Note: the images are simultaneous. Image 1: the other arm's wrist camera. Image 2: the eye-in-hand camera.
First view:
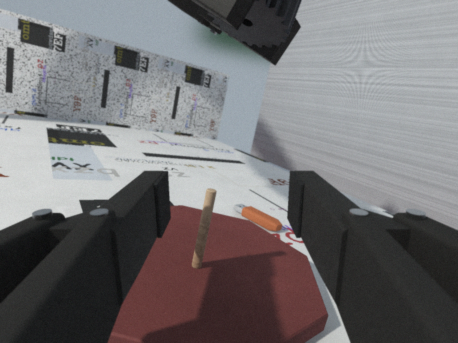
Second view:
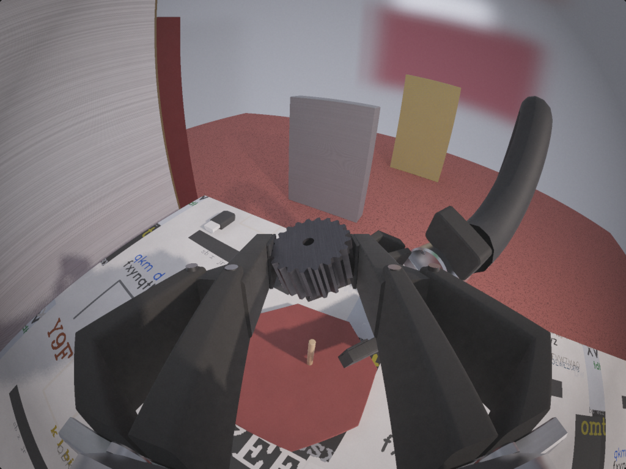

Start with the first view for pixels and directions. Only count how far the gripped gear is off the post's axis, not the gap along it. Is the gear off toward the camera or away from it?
away
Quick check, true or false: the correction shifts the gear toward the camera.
True
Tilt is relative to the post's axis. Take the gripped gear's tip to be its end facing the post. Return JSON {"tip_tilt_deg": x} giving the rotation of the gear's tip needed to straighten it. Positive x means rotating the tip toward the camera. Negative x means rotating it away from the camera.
{"tip_tilt_deg": -14}
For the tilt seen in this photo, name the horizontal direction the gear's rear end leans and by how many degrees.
Right, 9°
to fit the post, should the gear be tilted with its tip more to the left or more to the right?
right
